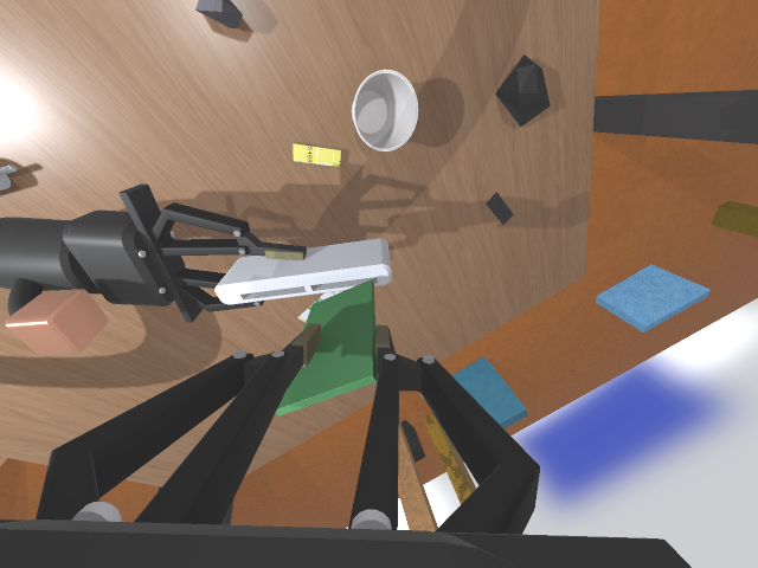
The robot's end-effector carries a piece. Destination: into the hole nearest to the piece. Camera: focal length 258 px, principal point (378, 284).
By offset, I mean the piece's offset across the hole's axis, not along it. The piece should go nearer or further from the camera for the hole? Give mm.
Nearer, 3.3 mm.
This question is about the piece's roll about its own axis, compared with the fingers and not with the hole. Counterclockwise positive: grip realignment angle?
-26°
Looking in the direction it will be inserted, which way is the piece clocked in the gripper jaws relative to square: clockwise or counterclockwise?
Counterclockwise
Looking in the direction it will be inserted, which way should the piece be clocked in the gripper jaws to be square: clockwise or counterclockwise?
Clockwise
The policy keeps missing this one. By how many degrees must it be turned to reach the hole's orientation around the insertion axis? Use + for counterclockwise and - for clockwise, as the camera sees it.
-17°
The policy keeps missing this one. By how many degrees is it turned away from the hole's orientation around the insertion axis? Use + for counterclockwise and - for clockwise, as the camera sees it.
17°
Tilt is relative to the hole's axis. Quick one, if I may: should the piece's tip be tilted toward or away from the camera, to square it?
Toward
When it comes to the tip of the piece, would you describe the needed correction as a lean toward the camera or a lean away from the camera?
Toward
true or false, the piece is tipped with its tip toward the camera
false
